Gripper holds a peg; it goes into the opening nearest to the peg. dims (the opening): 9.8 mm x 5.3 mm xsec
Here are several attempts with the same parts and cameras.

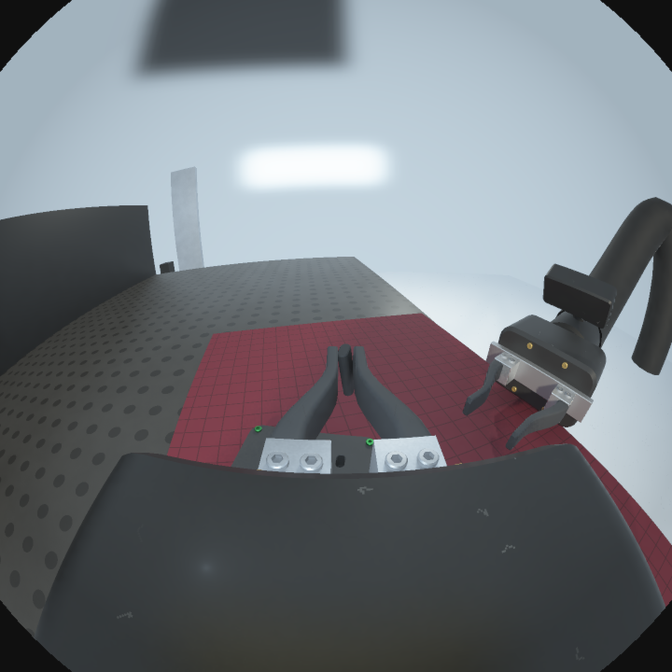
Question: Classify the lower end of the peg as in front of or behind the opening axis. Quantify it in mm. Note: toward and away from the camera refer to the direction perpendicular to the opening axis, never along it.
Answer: behind, 0.6 mm
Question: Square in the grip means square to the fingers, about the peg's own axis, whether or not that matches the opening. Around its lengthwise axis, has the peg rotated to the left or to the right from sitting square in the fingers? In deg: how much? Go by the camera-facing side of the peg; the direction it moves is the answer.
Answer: left, 17°
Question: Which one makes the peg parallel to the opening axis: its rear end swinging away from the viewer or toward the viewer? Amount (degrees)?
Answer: away, 9°
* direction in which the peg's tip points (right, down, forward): [0.13, 0.82, 0.55]

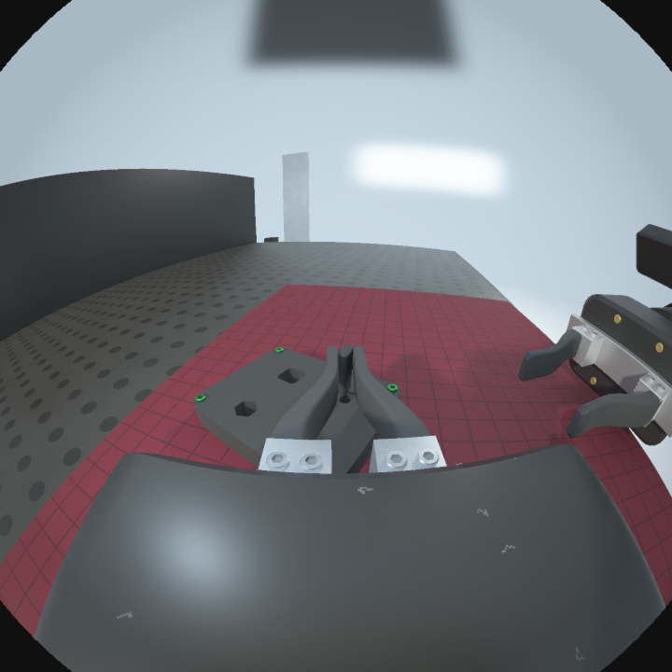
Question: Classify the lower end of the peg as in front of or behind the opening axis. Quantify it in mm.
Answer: behind, 0.6 mm
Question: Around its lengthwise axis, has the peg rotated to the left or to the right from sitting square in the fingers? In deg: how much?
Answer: left, 25°
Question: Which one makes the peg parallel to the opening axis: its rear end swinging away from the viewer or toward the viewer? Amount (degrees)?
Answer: away, 8°
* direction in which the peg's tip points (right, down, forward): [-0.02, 0.83, 0.56]

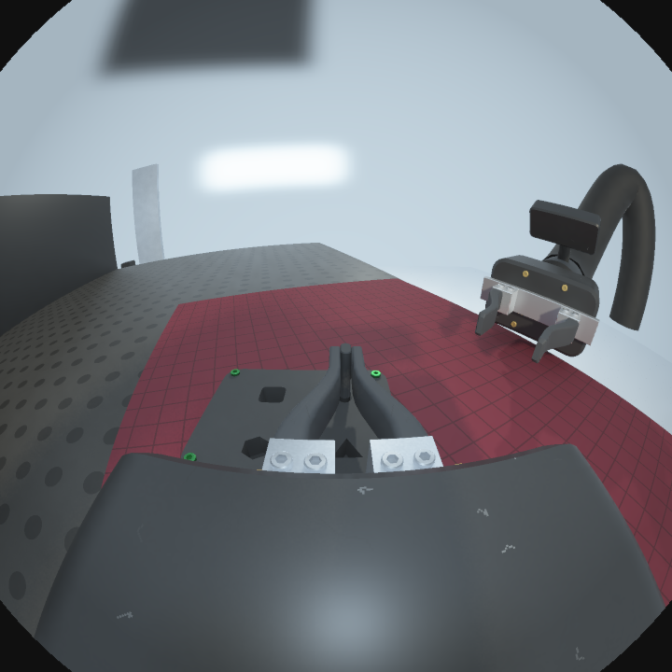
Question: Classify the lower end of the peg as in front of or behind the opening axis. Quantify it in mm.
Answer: 0.0 mm
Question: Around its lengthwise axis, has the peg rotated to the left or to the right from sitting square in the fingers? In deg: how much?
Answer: 0°
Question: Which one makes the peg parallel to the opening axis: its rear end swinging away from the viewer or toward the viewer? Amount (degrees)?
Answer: 0°
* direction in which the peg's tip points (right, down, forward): [0.00, 0.90, 0.43]

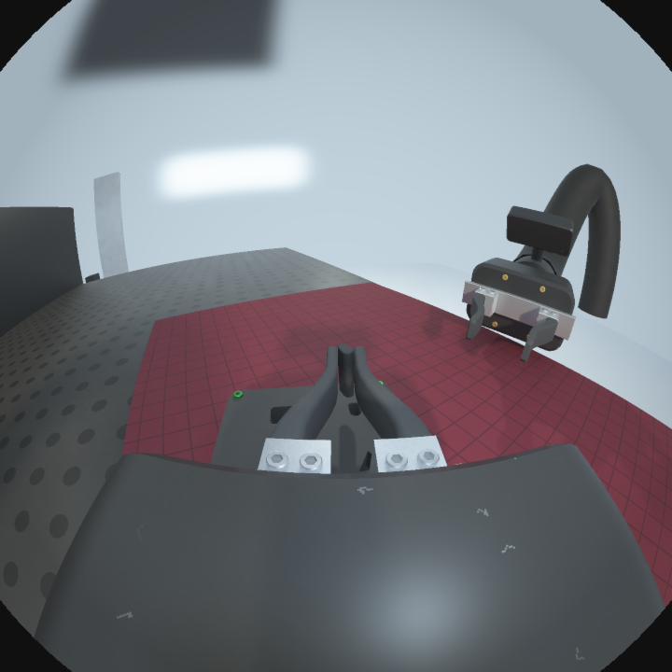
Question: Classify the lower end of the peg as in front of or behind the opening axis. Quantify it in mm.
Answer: behind, 1.1 mm
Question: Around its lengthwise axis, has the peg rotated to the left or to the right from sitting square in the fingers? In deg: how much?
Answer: right, 26°
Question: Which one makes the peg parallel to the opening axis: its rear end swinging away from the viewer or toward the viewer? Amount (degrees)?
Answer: away, 3°
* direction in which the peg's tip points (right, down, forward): [0.05, 0.88, 0.46]

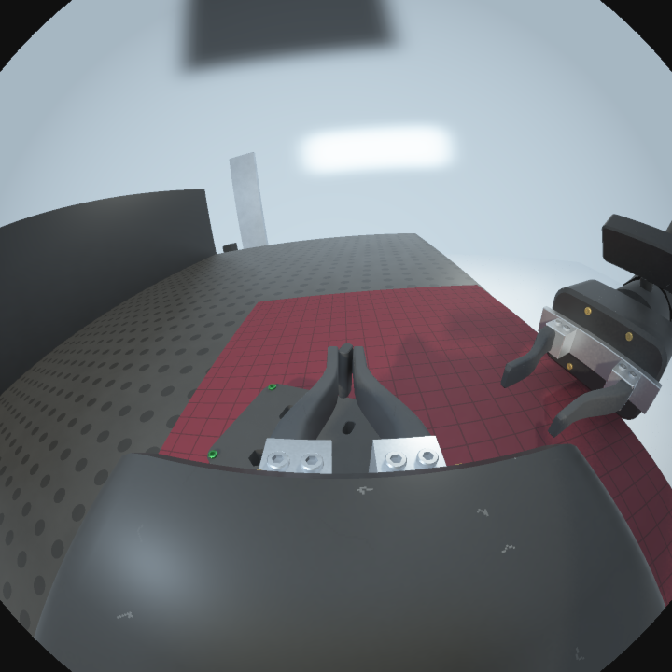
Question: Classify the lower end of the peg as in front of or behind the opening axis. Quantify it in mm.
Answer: behind, 0.1 mm
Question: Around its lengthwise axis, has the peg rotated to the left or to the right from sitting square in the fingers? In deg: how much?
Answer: left, 22°
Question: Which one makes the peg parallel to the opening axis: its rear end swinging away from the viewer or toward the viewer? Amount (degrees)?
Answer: toward, 3°
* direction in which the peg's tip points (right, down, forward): [0.00, 0.90, 0.43]
